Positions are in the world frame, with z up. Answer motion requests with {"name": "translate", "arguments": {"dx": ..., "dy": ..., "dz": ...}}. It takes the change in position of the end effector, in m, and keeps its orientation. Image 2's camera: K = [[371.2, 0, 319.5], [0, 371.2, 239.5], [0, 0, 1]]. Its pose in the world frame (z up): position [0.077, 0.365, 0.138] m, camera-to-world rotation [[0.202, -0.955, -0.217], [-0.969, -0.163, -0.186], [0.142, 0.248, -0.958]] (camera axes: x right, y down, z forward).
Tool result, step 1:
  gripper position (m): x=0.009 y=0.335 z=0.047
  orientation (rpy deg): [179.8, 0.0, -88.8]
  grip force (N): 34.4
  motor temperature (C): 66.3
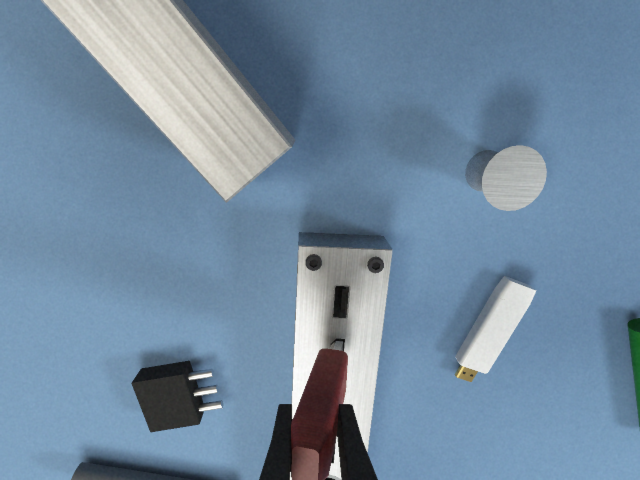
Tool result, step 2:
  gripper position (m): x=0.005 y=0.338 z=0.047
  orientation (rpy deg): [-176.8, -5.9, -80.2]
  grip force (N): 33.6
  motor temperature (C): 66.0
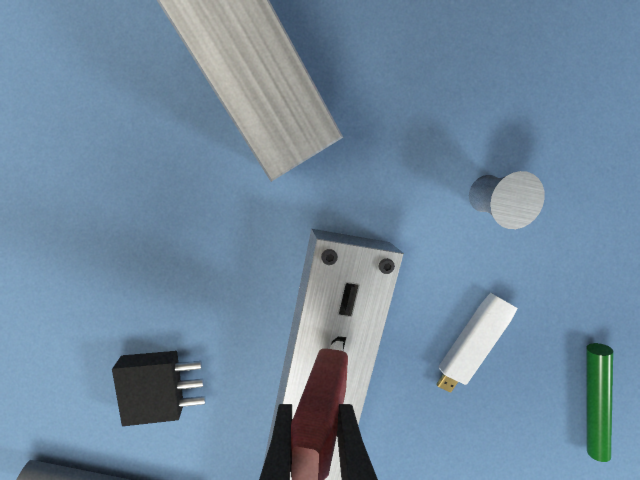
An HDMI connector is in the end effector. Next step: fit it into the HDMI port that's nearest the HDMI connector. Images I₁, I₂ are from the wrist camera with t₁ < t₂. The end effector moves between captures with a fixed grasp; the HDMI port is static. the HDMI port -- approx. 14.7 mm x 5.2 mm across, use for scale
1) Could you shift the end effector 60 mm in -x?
{"name": "translate", "arguments": {"dx": -0.060, "dy": 0.000, "dz": 0.000}}
